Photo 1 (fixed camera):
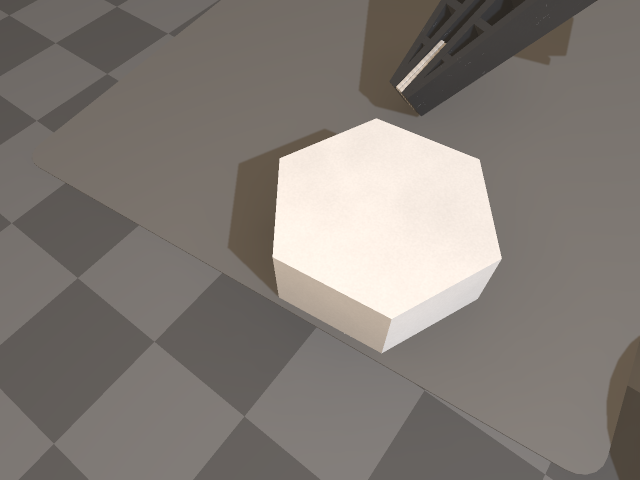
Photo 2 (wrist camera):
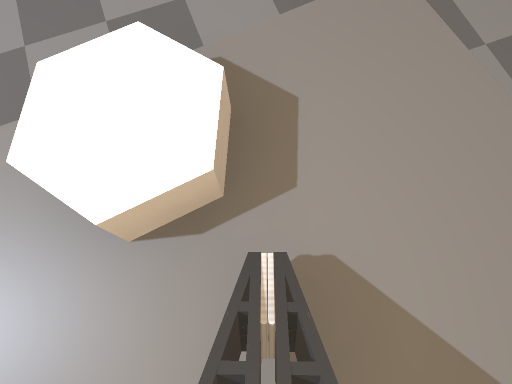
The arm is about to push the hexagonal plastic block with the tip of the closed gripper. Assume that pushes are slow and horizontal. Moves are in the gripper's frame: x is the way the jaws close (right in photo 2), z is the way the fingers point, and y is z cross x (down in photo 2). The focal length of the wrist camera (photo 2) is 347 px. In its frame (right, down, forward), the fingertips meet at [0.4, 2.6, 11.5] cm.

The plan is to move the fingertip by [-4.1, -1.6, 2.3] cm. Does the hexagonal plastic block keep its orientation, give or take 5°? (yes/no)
no

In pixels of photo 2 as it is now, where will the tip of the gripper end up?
[152, 192]
